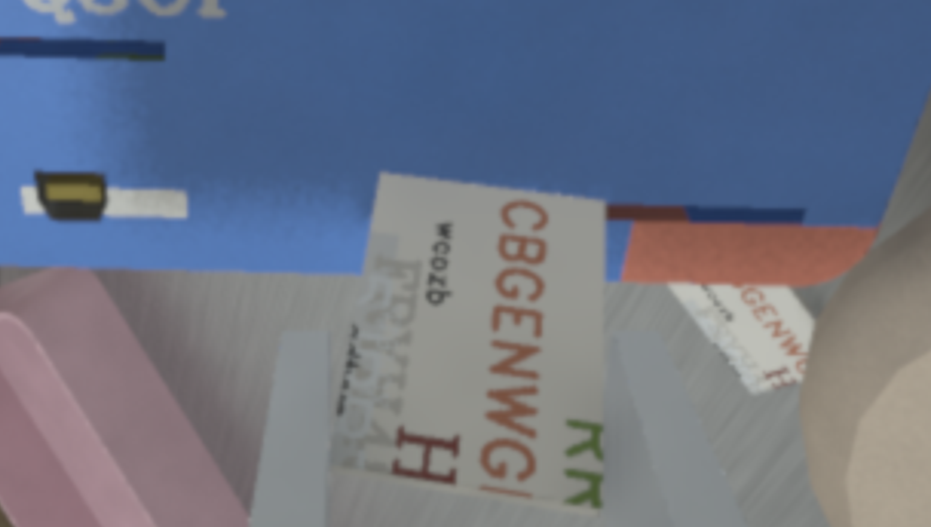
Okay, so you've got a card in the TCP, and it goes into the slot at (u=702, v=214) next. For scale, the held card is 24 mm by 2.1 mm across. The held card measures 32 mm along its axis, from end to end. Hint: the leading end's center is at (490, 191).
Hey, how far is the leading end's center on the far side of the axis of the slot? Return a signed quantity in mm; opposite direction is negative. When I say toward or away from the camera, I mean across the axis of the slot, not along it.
-19.8
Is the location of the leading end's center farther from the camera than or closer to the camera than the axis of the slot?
Closer
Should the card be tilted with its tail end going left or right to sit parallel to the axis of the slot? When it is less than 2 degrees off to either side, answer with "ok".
Right
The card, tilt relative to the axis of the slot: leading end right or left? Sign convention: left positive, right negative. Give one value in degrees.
-14
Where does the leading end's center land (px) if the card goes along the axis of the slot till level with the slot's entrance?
(481, 138)
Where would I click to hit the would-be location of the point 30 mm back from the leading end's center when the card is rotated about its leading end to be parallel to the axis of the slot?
(529, 425)
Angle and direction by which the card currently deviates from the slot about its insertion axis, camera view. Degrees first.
2° counterclockwise
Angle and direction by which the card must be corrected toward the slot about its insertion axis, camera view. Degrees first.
2° clockwise
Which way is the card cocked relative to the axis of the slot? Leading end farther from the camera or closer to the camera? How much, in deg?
Closer, 11 degrees
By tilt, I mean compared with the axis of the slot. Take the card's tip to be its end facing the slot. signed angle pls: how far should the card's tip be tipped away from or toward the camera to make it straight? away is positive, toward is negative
+11°
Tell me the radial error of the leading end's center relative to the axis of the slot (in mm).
29.8 mm
